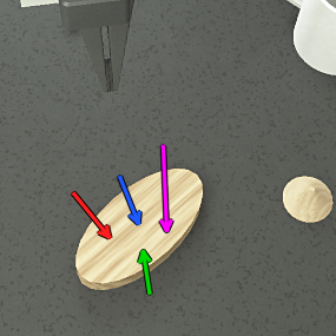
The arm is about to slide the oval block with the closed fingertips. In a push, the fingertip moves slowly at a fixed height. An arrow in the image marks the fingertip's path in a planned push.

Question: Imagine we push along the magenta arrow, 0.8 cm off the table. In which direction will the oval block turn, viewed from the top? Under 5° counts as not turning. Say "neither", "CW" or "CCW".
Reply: CW
